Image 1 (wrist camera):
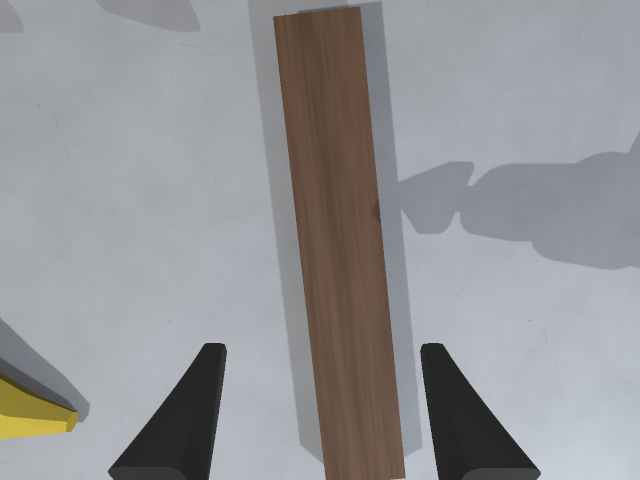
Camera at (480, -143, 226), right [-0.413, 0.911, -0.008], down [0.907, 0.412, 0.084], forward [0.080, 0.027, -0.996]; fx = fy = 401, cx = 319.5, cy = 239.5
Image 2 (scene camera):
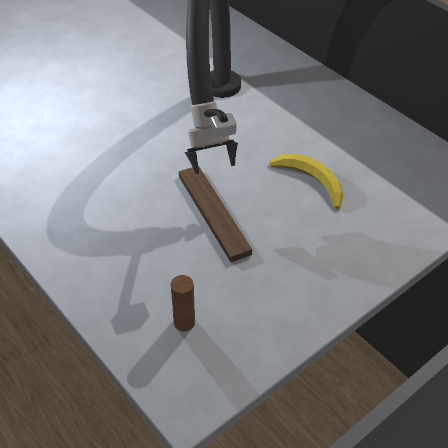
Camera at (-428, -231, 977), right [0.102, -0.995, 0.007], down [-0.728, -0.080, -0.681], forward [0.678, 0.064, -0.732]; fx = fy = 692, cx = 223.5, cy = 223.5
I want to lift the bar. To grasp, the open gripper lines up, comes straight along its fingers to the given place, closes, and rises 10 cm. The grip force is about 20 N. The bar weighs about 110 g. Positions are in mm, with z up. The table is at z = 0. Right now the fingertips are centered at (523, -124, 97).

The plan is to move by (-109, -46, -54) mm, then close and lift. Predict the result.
The fingers miss it, and close on air.

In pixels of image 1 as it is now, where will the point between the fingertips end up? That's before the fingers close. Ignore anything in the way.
(331, 41)

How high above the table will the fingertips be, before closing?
44 mm

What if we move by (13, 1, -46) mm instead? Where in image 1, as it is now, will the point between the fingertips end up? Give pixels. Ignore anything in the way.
(312, 338)

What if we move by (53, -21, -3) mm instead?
(203, 455)
